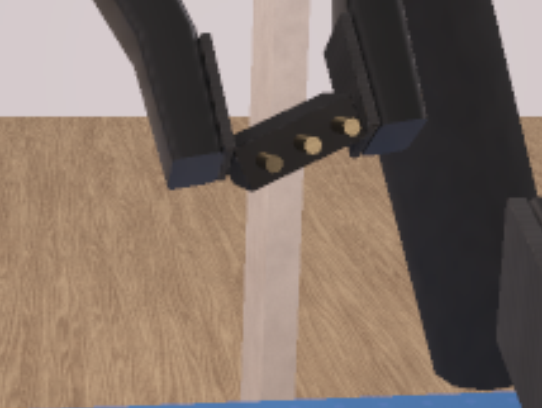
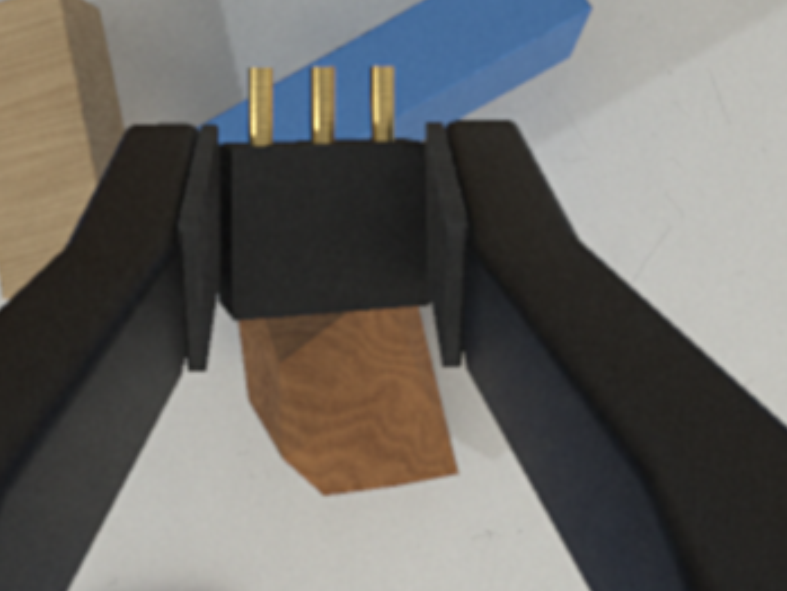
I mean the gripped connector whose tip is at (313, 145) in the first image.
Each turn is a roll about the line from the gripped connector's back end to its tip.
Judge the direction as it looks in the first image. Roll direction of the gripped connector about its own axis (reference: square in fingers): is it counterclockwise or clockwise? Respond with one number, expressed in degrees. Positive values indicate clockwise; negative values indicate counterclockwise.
-16

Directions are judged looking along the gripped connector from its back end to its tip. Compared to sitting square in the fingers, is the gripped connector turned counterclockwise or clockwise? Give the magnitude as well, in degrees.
16° clockwise

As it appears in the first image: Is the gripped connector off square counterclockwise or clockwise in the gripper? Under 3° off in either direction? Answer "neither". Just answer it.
Counterclockwise
